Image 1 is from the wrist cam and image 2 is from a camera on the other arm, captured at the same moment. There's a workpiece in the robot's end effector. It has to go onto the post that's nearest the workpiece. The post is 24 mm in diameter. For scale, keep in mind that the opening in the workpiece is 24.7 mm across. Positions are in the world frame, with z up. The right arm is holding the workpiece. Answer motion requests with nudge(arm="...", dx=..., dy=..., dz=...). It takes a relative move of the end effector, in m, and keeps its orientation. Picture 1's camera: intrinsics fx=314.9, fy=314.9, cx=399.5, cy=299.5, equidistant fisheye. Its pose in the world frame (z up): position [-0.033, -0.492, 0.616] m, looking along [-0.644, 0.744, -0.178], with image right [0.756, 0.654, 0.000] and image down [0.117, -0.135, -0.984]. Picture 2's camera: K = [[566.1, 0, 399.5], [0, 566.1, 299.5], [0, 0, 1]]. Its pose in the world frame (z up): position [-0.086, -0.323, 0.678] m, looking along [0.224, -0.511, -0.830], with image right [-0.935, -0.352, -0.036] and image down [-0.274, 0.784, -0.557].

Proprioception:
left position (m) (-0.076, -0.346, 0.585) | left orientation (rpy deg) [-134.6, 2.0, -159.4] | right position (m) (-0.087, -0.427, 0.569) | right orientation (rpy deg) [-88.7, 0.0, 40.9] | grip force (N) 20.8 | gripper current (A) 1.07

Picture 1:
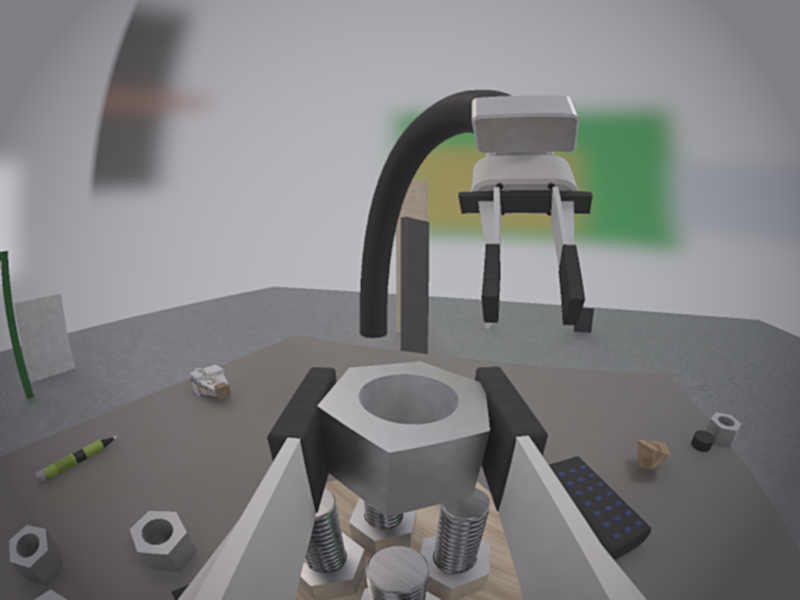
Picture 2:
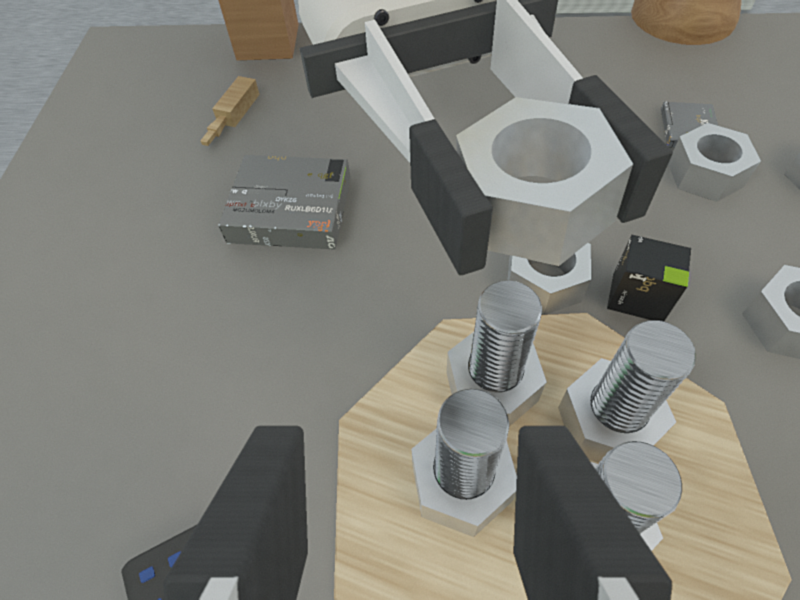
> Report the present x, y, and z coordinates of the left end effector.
(-0.076, -0.346, 0.585)

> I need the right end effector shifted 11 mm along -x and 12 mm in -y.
nudge(arm="right", dx=-0.011, dy=-0.012, dz=0.000)

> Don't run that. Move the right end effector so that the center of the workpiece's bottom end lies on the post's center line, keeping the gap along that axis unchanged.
nudge(arm="right", dx=0.000, dy=-0.003, dz=0.000)

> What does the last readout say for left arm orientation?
[-134.6, 2.0, -159.4]
